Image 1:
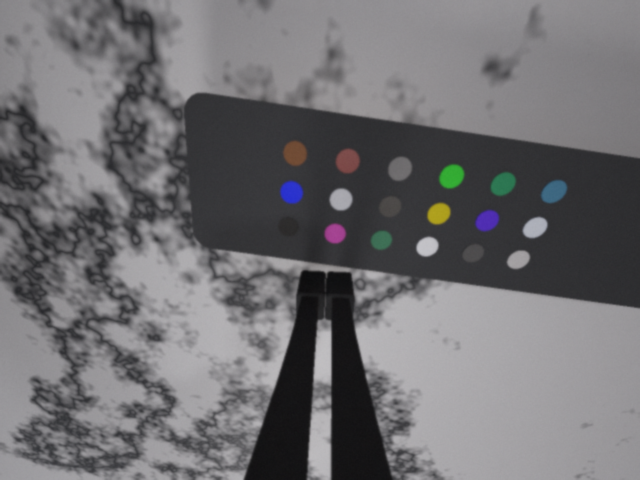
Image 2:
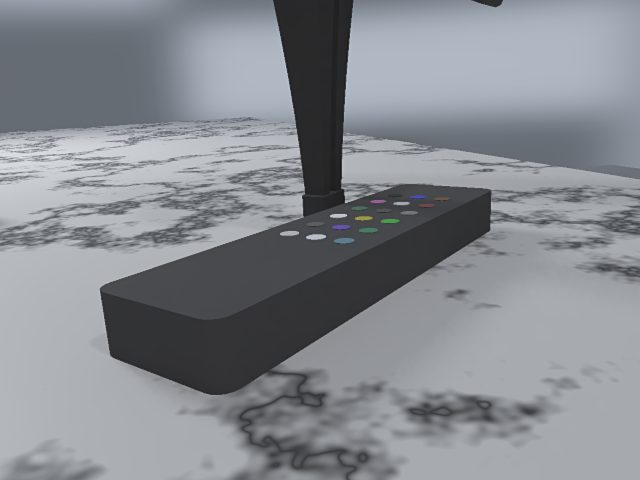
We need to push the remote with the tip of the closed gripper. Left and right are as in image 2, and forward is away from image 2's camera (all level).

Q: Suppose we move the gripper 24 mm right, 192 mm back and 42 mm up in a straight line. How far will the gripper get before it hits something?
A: About 15 mm
